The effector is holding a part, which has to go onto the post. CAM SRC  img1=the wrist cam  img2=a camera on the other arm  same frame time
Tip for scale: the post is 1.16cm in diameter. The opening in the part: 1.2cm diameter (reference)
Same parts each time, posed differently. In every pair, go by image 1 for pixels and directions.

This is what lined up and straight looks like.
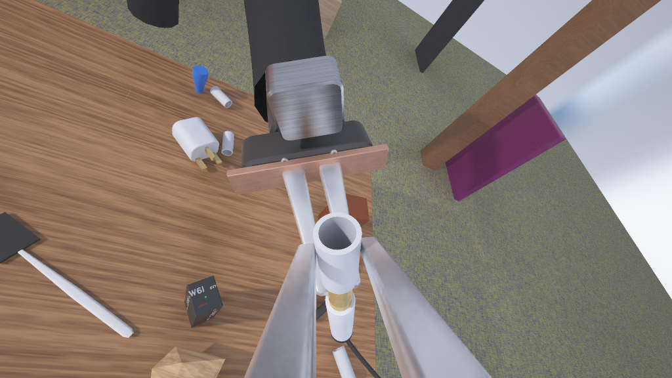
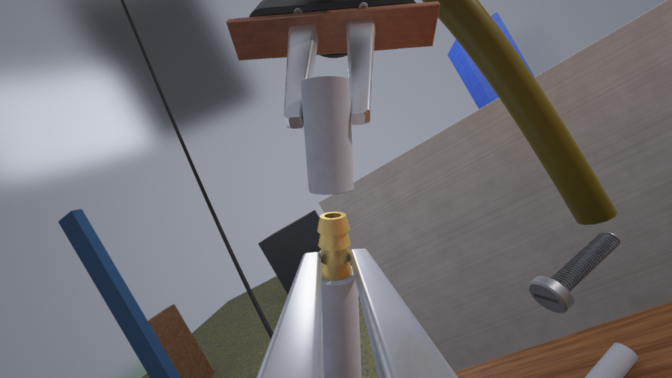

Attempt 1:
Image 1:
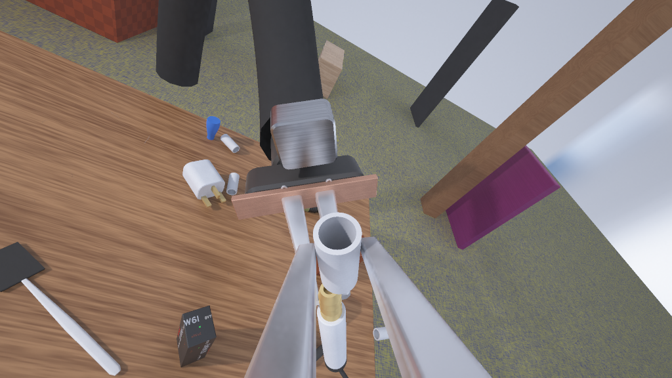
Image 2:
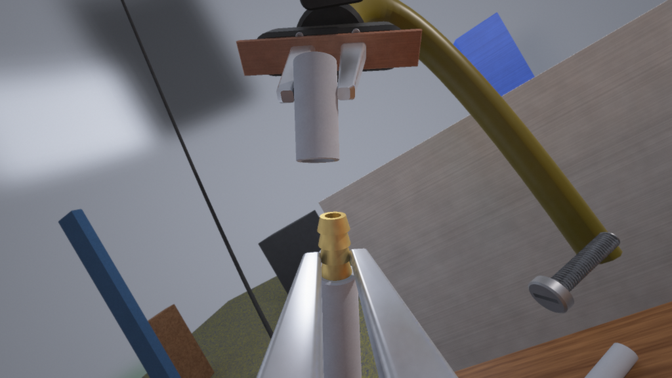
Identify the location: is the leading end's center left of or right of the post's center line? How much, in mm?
right, 4.8 mm

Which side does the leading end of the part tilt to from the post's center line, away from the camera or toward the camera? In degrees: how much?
away, 11°

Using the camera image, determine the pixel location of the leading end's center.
x=339, y=275

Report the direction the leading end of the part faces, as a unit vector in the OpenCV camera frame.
[0.03, 0.64, 0.76]

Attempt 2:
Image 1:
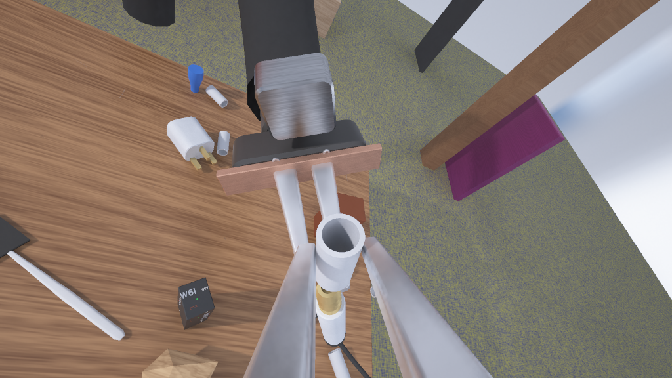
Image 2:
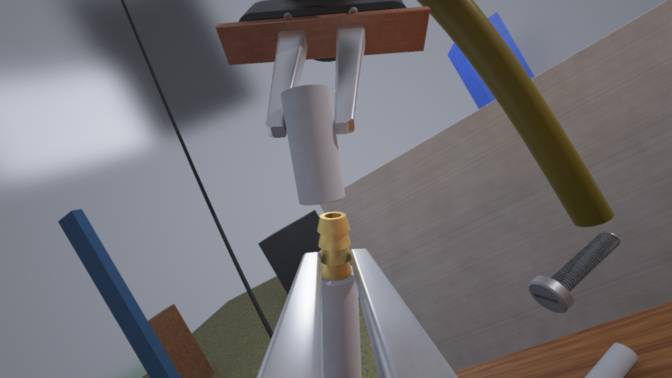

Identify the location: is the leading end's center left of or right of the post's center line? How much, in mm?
right, 3.0 mm

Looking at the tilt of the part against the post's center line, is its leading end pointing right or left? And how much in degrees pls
left, 6°

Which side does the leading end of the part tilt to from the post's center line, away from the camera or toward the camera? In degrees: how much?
away, 4°

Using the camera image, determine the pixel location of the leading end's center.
x=333, y=273

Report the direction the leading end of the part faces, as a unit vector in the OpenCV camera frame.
[-0.08, 0.60, 0.79]

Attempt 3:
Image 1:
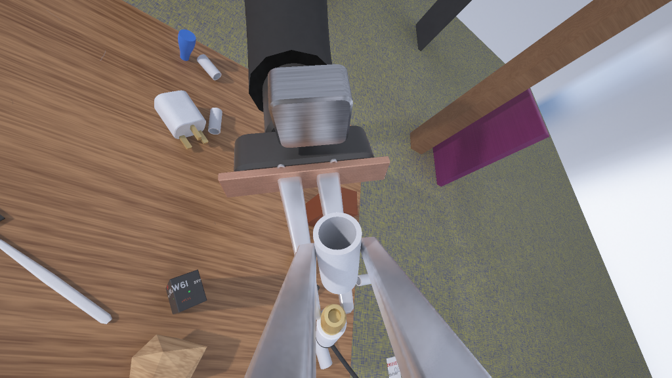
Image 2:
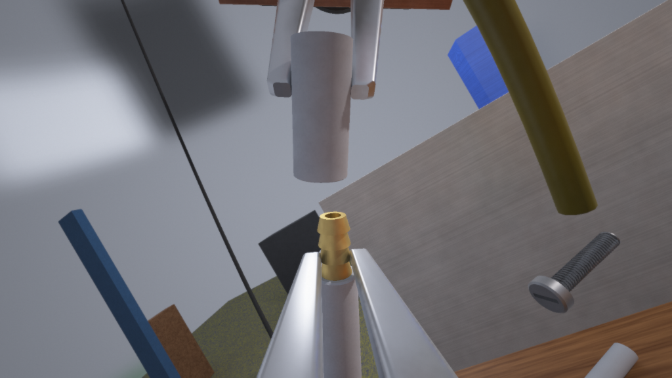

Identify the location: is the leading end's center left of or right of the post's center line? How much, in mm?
right, 0.9 mm

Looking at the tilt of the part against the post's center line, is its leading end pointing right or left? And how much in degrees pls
right, 6°

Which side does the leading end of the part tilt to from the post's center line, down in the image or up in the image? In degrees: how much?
down, 6°

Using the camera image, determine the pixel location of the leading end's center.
x=339, y=275

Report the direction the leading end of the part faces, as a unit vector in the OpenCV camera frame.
[0.03, 0.64, 0.76]

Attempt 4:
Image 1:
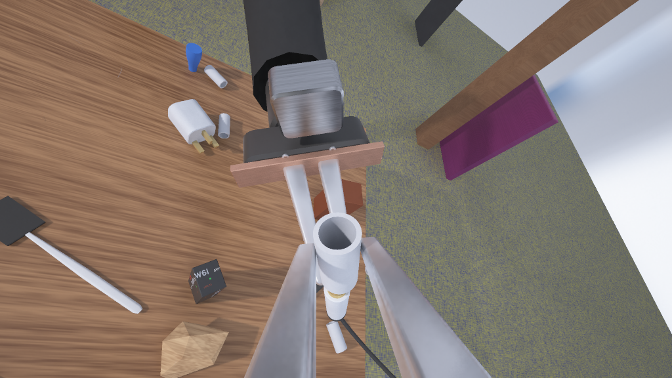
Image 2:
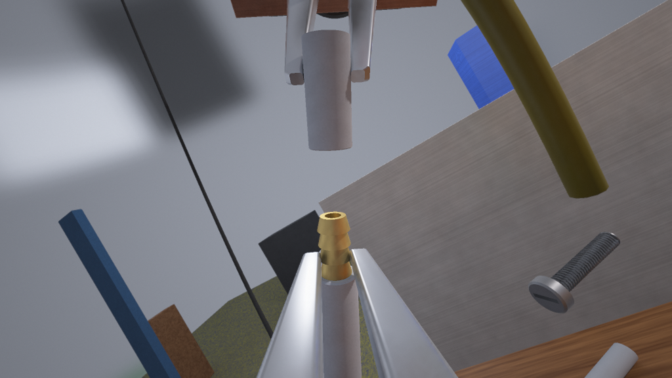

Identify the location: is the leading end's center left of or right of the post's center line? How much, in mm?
right, 0.5 mm

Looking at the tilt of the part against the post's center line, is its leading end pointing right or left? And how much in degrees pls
right, 2°

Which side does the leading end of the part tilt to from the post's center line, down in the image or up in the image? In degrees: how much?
down, 5°

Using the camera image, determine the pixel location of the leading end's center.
x=339, y=275

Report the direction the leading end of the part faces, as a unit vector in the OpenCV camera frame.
[0.03, 0.64, 0.76]

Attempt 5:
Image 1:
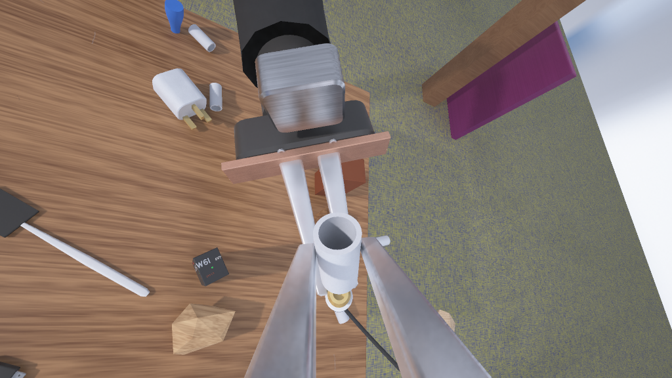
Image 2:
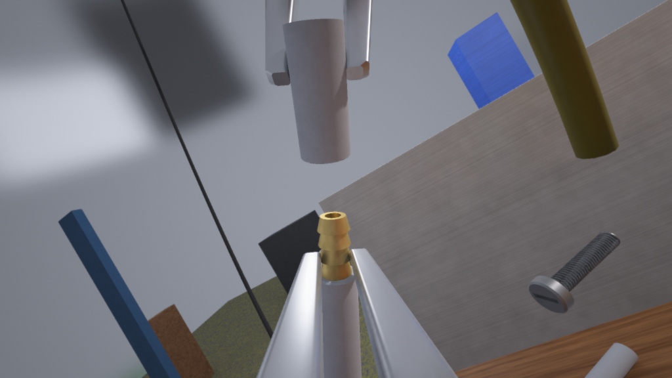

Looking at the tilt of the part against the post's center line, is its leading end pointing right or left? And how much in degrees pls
right, 1°

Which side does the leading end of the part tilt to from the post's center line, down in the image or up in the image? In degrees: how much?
down, 15°

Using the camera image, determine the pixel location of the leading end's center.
x=339, y=275

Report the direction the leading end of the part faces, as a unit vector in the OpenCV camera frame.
[0.03, 0.64, 0.76]
